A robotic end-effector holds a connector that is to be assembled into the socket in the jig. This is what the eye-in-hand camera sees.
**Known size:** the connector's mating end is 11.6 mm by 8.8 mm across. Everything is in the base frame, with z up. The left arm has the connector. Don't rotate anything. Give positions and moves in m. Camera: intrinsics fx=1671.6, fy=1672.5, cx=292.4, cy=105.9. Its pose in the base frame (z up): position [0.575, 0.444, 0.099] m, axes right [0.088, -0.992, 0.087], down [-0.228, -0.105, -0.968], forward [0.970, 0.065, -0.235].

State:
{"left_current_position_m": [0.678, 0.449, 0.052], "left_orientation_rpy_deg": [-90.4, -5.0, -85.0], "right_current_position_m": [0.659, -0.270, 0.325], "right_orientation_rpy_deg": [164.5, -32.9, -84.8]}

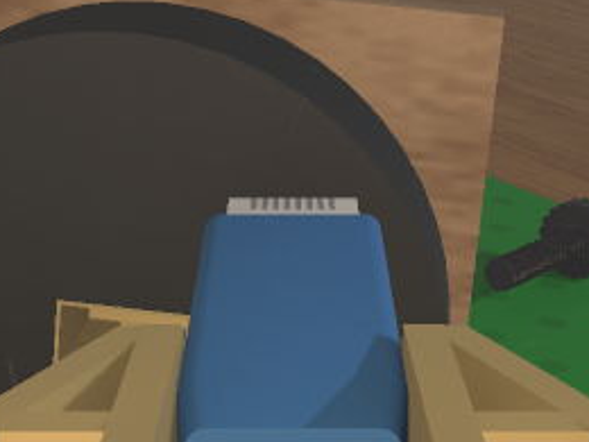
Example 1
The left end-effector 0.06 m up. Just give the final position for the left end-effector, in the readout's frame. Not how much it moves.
[0.678, 0.449, 0.112]
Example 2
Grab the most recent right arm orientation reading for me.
[164.5, -32.9, -84.8]
